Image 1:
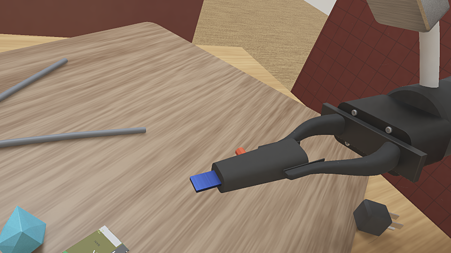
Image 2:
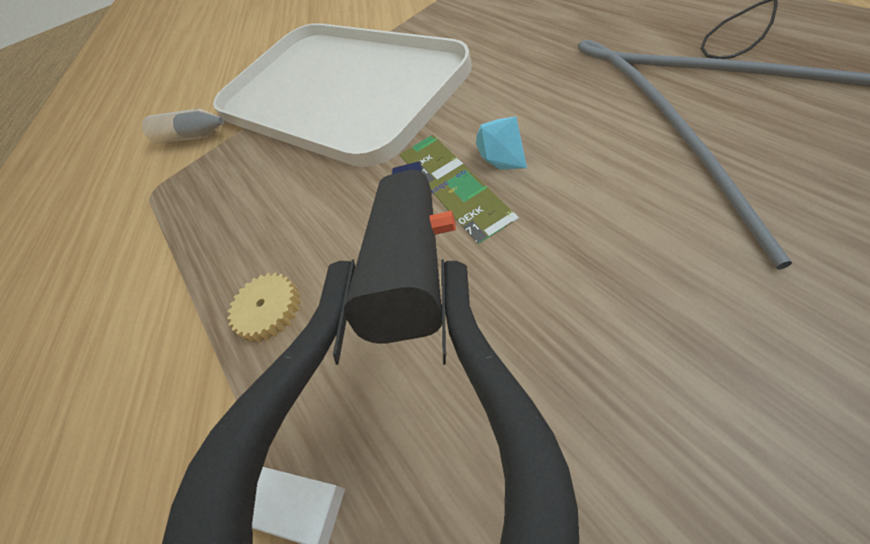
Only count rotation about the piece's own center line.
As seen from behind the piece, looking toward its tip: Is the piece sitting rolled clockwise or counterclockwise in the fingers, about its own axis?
counterclockwise
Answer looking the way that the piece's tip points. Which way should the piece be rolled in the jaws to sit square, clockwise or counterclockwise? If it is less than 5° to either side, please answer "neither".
clockwise
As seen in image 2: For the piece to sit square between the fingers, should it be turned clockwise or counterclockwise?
clockwise
